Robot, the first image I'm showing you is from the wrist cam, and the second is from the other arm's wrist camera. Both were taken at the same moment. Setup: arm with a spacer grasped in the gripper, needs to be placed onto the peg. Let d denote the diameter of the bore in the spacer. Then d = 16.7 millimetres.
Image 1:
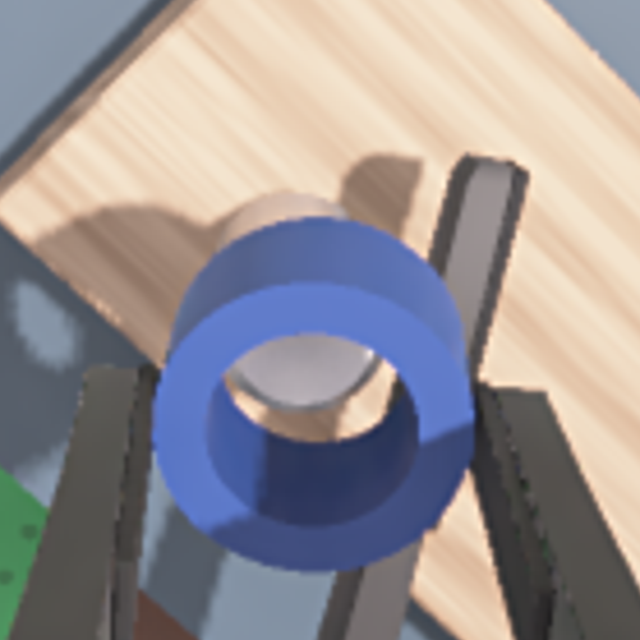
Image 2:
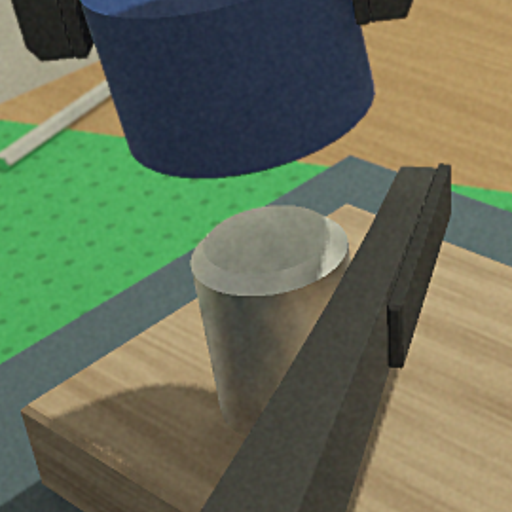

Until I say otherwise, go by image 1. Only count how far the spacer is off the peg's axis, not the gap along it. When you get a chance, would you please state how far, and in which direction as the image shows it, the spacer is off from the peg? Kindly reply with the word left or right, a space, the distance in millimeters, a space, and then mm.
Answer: right 0.8 mm
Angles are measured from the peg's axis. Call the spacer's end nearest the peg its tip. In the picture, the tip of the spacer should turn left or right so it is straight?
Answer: left
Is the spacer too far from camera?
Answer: No
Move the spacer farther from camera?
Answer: Yes
